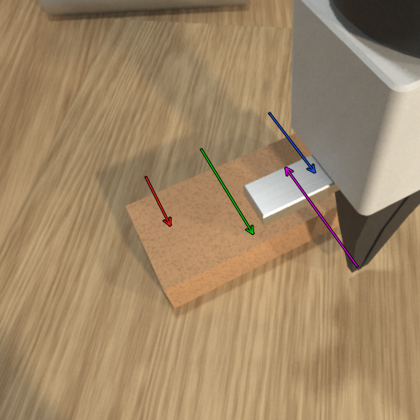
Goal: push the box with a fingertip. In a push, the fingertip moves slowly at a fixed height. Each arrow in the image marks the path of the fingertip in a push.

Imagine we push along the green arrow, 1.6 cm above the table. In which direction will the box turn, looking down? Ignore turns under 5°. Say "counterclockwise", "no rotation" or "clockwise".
no rotation
